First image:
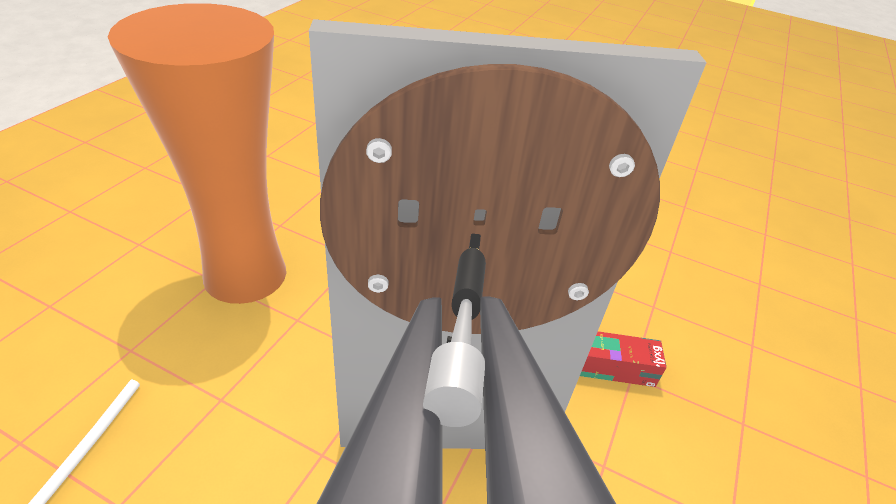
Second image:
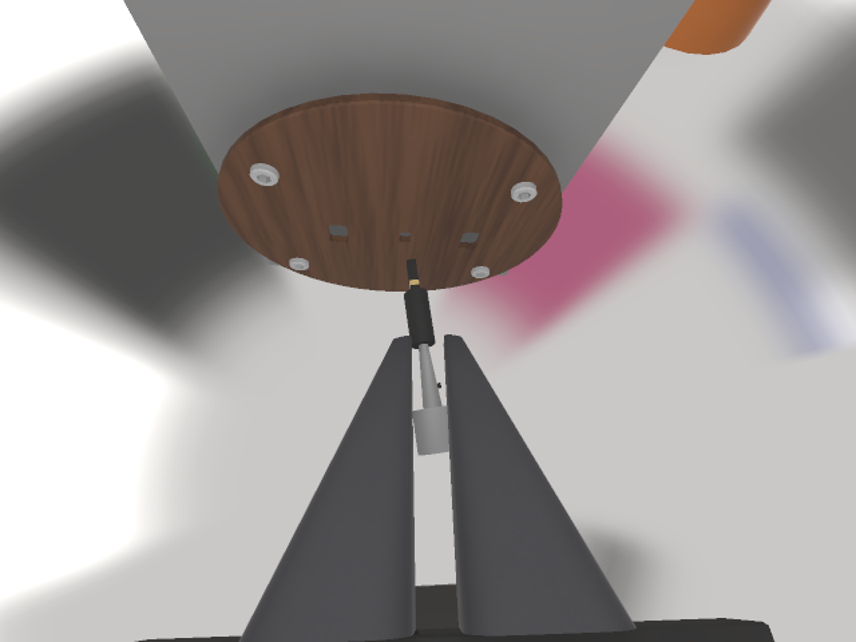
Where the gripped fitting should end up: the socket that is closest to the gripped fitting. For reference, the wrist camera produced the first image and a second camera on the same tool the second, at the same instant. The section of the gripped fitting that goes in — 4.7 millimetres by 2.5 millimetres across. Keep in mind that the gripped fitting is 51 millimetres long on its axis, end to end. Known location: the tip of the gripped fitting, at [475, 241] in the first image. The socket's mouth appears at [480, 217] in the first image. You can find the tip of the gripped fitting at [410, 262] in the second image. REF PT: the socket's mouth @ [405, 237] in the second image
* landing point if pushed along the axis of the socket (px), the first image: [473, 220]
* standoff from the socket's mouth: 8 mm
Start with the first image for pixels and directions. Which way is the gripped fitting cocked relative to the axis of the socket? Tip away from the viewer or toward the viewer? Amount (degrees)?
away, 5 degrees
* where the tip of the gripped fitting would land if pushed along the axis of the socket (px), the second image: [411, 236]
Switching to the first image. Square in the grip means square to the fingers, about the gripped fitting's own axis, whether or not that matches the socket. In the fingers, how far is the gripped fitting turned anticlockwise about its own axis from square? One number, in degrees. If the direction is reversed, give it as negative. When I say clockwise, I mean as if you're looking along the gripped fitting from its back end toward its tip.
-5
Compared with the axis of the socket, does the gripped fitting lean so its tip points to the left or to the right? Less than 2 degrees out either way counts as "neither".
right
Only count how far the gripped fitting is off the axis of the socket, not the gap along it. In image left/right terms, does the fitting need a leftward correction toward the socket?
No
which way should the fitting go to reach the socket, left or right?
right
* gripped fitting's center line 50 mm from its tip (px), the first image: [452, 404]
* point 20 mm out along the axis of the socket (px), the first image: [485, 271]
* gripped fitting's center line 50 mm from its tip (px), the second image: [438, 448]
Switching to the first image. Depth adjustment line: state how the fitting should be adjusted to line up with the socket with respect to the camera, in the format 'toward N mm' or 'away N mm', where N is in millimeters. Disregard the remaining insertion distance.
toward 1 mm
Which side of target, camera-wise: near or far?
Far.
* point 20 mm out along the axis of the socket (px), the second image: [404, 303]
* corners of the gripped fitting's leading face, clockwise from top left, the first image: [471, 232], [481, 234], [479, 248], [469, 247]
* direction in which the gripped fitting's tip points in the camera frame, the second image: [-0.15, -0.96, 0.24]
